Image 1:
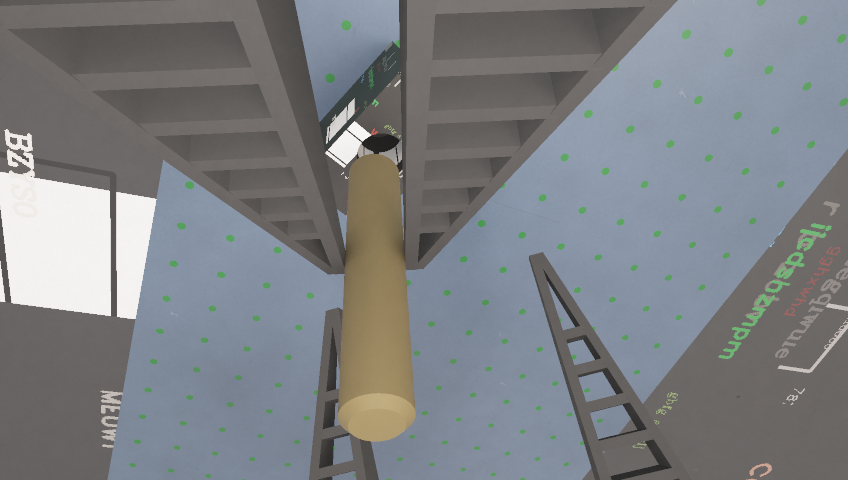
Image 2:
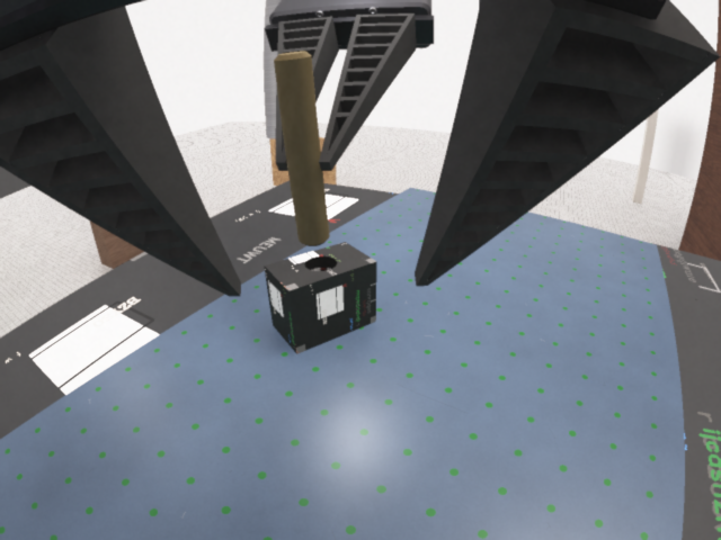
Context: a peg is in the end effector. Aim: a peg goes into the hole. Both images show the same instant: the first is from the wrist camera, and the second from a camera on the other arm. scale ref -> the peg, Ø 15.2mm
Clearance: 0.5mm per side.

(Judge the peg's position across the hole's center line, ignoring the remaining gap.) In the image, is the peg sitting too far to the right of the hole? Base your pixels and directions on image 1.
No
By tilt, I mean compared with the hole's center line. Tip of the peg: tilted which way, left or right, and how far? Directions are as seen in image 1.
2° to the right
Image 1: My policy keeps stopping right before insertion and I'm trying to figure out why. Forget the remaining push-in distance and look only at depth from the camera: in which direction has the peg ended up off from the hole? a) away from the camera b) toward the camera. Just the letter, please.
b
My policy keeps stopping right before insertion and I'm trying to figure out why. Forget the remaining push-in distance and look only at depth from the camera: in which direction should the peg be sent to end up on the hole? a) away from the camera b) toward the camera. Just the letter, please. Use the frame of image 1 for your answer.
a
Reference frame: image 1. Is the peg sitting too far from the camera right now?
No
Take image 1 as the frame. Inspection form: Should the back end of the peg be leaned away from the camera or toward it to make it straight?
The back end should be leaned 7° toward the camera.
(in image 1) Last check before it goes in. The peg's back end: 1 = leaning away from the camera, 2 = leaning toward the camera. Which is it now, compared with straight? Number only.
1
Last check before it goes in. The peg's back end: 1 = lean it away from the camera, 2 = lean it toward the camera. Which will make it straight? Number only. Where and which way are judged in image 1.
2
